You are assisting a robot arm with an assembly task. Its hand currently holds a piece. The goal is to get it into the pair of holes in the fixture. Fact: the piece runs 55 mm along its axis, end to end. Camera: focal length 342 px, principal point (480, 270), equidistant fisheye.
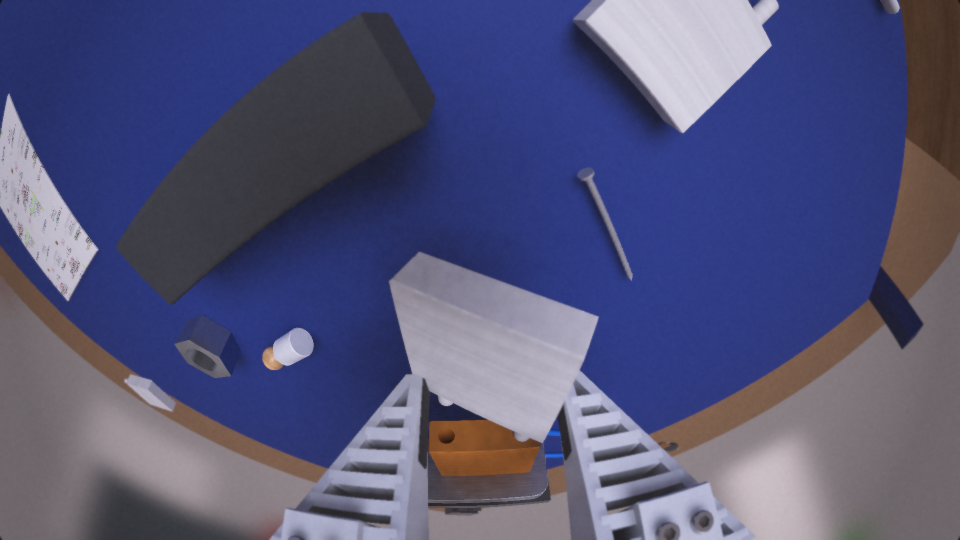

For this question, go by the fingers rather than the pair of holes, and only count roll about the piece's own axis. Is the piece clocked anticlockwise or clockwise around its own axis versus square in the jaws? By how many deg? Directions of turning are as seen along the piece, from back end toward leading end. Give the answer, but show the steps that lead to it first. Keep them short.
Across its leading end, its midline runs from (440, 396) to (529, 437)
Square in the fingers, that would run from (432, 417) to (533, 414)
So it's rolled about 30° clockwise
Final answer: clockwise, 30 deg
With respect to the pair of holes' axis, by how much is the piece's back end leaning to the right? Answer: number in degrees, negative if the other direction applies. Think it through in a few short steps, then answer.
Leading end at (483, 417)
50 mm back along its center line: (489, 316)
If it were straight, that would be at (478, 316)
The difference has a component of 10.8 px to the right
At about 5.02 px/mm, that's 10.8 / 5.02 = 2.2 mm
Its back end leans asin(2.2 / 50) = 3° that way, so its leading end points to the left
Final answer: 3
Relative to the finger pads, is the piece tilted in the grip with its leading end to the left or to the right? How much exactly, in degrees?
left, 4 deg
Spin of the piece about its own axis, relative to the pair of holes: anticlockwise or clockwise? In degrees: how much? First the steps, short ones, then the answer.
Across its leading end, its midline runs from (440, 396) to (529, 437)
Matched to the pair of holes, that would run from (432, 417) to (533, 414)
So it's rolled about 29° clockwise
Final answer: clockwise, 29 deg
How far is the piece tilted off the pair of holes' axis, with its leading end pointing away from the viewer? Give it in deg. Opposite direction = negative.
0
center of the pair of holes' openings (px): (483, 435)
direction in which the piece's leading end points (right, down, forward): [-0.02, 0.74, 0.67]
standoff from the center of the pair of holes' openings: 16.9 mm
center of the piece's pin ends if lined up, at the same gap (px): (482, 417)
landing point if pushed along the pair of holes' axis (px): (484, 435)
